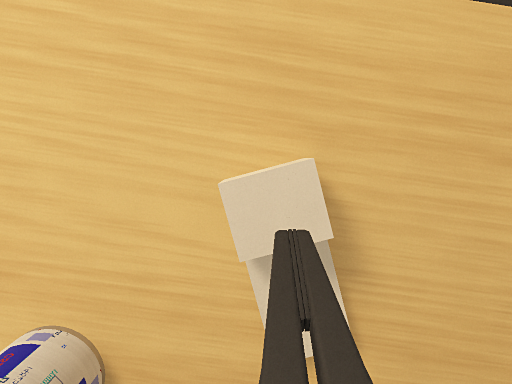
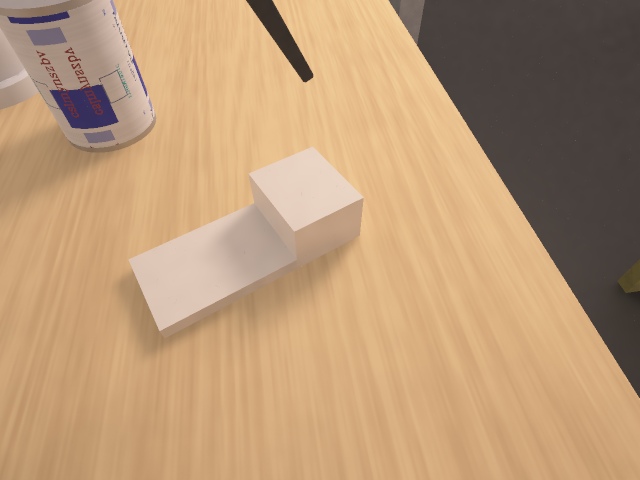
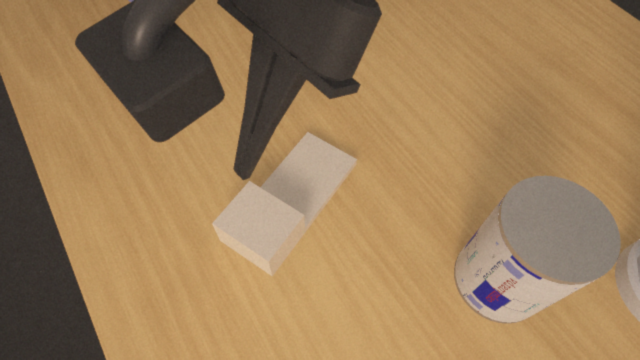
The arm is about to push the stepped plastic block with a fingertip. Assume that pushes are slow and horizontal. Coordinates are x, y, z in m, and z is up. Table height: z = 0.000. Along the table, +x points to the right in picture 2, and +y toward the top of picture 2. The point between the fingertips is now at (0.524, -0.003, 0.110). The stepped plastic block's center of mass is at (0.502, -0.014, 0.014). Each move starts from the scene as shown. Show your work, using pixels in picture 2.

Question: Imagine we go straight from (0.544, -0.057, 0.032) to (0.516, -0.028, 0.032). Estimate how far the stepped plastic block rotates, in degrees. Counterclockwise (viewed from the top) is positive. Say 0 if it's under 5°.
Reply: Center of mass: (277, 223)
Path: (347, 260) to (296, 220)
Looking along the push, its line passes 0.001 m right of the center of mass.
That leaves almost no lever to turn it.
Answer: 0

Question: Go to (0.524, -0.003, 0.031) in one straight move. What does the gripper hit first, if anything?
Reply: Path of the gripper's tip: (306, 74) to (311, 191)
Height above the table: 0.110 m to 0.031 m
After 0.072 m, a finger hits the stepped plastic block at (307, 186).
Answer: The stepped plastic block

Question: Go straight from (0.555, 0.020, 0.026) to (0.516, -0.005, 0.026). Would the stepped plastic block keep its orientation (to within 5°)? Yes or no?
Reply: Center of mass: (277, 223)
Path: (358, 172) to (298, 199)
The line of the push goes through the center of mass.
That leaves almost no lever to turn it.
Answer: Yes

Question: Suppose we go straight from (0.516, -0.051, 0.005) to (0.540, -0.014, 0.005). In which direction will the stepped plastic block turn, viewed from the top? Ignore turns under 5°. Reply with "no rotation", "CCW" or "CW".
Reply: Center of mass: (277, 223)
Path: (298, 278) to (336, 232)
Looking along the push, its line passes 0.032 m right of the center of mass.
Pushing on the right turns it counterclockwise.
Answer: CCW

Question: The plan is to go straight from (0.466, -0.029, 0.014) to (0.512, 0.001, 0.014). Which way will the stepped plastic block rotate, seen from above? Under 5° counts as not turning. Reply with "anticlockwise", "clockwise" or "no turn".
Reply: Center of mass: (277, 223)
Path: (218, 241) to (295, 205)
Looking along the push, its line passes 0.007 m left of the center of mass.
Pushing on the left turns it clockwise.
Answer: clockwise

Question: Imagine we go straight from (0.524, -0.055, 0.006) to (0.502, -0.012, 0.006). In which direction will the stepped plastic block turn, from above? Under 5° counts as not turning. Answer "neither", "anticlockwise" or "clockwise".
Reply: Center of mass: (277, 223)
Path: (312, 283) to (278, 227)
Looking along the push, its line passes 0.001 m right of the center of mass.
That leaves almost no lever to turn it.
Answer: neither
